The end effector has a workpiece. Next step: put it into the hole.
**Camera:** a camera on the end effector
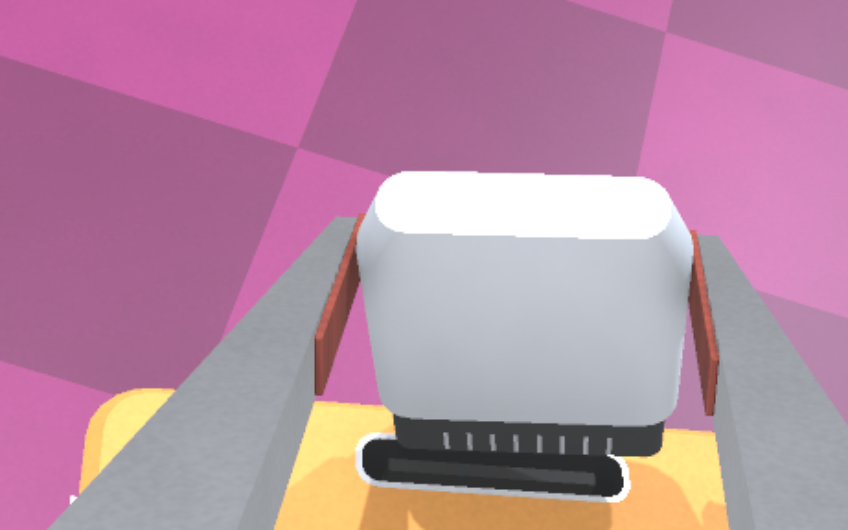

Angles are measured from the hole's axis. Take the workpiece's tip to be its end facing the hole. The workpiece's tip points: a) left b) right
b

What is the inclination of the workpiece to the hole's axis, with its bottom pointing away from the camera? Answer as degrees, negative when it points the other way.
7

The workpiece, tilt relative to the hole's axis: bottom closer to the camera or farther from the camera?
farther

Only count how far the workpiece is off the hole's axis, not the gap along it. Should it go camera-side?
Yes.

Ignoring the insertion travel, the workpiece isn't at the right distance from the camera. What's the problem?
It's too far from the camera.

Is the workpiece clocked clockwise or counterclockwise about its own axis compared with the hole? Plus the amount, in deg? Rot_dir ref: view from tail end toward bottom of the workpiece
6° clockwise
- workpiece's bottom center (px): [529, 433]
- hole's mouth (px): [494, 468]
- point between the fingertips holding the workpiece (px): [526, 246]
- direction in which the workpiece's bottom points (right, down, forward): [0.02, 0.60, 0.80]
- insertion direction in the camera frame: [-0.23, 0.61, 0.76]
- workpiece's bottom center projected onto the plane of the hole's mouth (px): [521, 451]
